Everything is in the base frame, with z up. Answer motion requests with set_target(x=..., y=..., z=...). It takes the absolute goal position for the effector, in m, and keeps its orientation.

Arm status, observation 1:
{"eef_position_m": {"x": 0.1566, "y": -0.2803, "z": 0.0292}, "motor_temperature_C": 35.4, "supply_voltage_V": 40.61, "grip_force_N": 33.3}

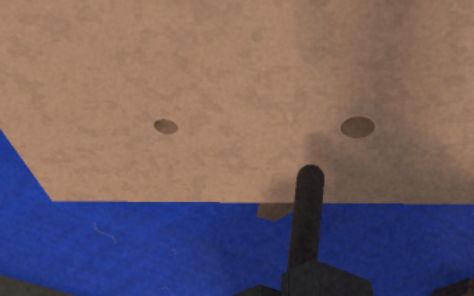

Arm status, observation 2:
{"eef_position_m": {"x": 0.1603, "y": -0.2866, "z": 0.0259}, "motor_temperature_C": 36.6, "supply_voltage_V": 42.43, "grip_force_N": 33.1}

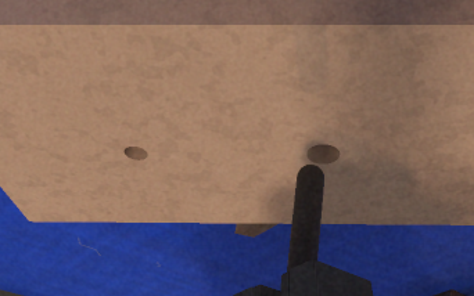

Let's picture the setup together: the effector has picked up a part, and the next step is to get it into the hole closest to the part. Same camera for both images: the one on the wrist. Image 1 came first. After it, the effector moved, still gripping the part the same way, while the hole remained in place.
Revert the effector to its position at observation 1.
set_target(x=0.1566, y=-0.2803, z=0.0292)
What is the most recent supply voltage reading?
42.43 V
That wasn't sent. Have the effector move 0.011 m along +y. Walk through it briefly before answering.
Now at {"x": 0.1603, "y": -0.2866, "z": 0.0259}
Move by {"x": 0.0000, "y": 0.0110, "z": 0.0000}
x: 0.1603 + 0.0000 = 0.1603
y: -0.2866 + 0.0110 = -0.2756
z: 0.0259 + 0.0000 = 0.0259
=> set_target(x=0.1603, y=-0.2756, z=0.0259)
